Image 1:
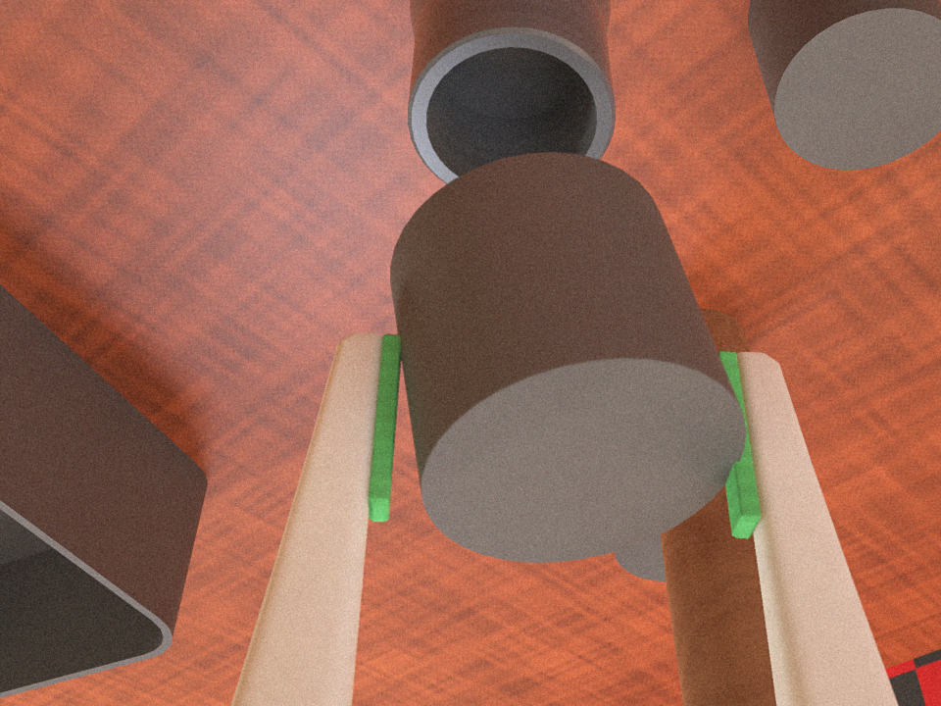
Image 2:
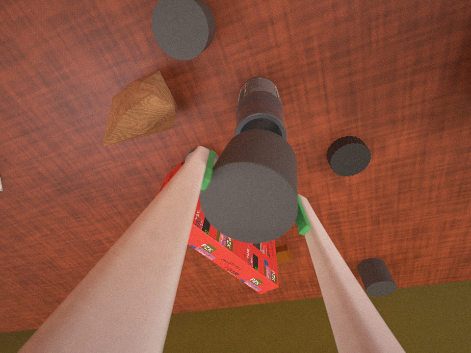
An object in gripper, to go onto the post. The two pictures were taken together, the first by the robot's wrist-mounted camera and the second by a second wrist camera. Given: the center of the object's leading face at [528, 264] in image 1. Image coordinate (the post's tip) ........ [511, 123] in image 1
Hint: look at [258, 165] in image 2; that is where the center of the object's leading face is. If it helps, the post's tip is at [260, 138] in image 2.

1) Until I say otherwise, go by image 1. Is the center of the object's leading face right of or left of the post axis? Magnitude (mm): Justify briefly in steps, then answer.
Leading end at [528, 264], post at [511, 123]
Gap along the axis ≈ 28.9 mm
Pushed straight on, it lands at [524, 126]
Its miss has a component of 13.1 px right
Scale that way ≈ 7.19 px/mm
Offset = 13.1 / 7.19 = 1.8 mm
Answer: 1.8 mm right
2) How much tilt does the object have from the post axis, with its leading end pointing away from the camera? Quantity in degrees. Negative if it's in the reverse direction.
-2
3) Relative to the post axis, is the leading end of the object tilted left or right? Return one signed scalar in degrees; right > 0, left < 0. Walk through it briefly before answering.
Leading end at [528, 264]
30 mm back along its center line: [581, 460]
If it were straight, that would be at [533, 459]
The difference has a component of 48.7 px right
At about 9.76 px/mm, that's 48.7 / 9.76 = 5.0 mm
Its rear end leans asin(5.0 / 30) = 10° that way, so its leading end points left
Answer: -10
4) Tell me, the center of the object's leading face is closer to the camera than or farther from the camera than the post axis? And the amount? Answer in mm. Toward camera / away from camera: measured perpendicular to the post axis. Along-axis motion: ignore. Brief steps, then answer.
Image 1: leading end at [528, 264], post at [511, 123]
Image 2: leading end at [258, 165], post at [260, 138]
Let g be the gap along the axis, d the offset away from image 1's camera, and s the offset to the right in image 1
s ≈ 1.8 mm
In image 1 it looks 16.7 mm out along the axis: 0.57 g + 0.83 d - 0.01 s = 16.7
In image 2 it looks 11.6 mm out along the axis: 0.44 g - 0.79 d - 0.43 s = 11.6
Solving: g = 28.8 mm, d = 0.4 mm
Answer: 0.4 mm farther
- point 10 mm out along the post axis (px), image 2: [260, 147]
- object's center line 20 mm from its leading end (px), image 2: [251, 188]
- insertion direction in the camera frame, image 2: [0.06, -0.58, 0.82]
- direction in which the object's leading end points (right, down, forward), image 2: [0.20, -0.49, 0.85]
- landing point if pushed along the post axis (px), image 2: [257, 136]
